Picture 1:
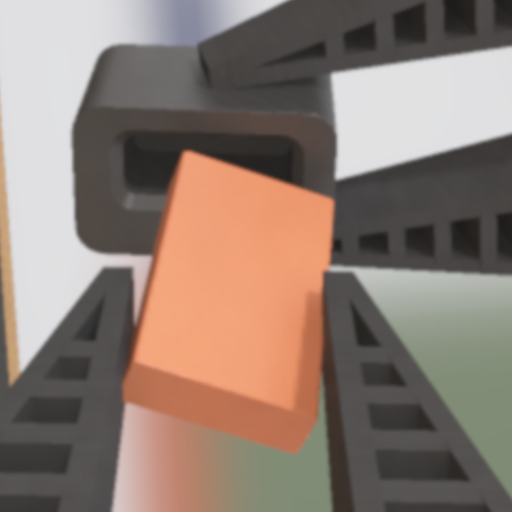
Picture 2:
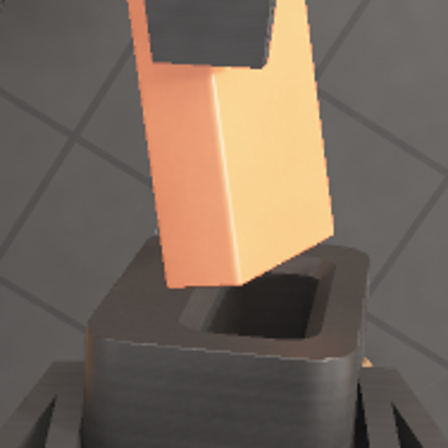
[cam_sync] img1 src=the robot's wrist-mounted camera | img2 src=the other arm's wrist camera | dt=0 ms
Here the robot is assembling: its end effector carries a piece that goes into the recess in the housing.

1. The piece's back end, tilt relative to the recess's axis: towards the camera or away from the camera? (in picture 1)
Away
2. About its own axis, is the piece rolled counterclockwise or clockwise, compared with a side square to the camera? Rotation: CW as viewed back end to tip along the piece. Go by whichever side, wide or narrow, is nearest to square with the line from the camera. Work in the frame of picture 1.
Clockwise
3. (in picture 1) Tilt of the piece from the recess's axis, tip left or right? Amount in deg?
4° right
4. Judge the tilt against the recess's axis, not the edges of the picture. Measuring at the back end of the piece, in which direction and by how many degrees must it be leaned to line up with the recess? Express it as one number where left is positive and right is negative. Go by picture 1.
-4°
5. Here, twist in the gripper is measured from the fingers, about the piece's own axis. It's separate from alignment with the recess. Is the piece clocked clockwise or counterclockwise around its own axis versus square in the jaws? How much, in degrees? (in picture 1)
17° clockwise
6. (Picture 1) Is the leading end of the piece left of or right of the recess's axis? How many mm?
7.9 mm right
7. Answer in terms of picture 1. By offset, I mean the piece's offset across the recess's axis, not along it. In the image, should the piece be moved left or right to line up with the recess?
Left
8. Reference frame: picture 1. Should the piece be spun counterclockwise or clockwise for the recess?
Counterclockwise
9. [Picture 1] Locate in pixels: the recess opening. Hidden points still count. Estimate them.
[207, 173]
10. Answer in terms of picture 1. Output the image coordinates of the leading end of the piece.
[251, 193]
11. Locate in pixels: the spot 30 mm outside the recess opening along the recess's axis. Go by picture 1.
[195, 269]
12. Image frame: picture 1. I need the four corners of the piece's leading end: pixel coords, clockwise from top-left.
[184, 149], [335, 199], [316, 236], [168, 187]
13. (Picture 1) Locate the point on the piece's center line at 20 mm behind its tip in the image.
[237, 278]
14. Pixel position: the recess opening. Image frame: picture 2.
[262, 290]
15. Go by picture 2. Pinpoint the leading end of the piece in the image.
[255, 259]
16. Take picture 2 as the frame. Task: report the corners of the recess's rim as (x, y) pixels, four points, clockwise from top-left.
[230, 253], [321, 261], [301, 335], [194, 325]
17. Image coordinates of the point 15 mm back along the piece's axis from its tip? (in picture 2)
[238, 128]
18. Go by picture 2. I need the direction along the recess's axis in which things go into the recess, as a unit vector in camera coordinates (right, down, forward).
[-0.05, 0.98, 0.20]
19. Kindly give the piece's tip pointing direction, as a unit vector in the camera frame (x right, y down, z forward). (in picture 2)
[0.13, 0.99, 0.10]
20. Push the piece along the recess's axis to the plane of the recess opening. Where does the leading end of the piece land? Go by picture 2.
[252, 310]
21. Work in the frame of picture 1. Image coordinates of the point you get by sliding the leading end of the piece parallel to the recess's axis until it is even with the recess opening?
[252, 176]
